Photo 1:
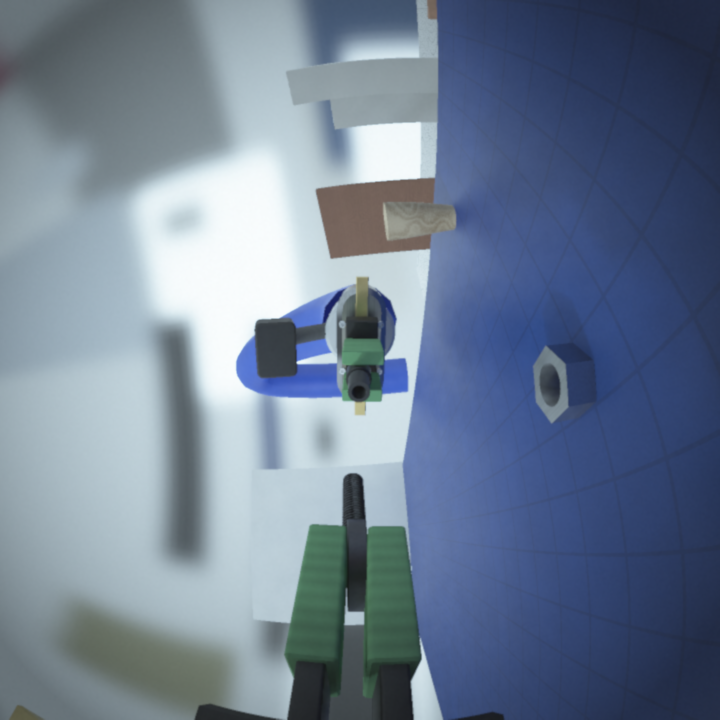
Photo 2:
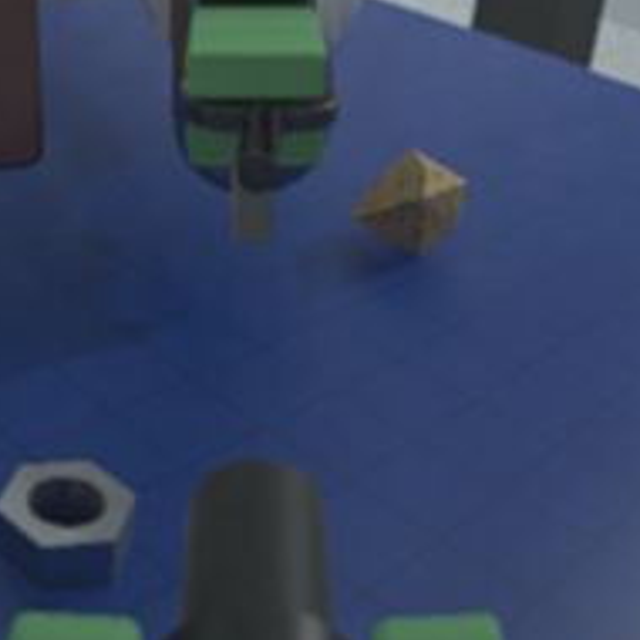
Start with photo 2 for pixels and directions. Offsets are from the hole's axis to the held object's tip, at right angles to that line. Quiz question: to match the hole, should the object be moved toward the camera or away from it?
Away from it
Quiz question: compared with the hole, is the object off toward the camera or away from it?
Toward it
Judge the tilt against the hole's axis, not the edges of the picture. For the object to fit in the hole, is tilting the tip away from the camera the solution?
Yes
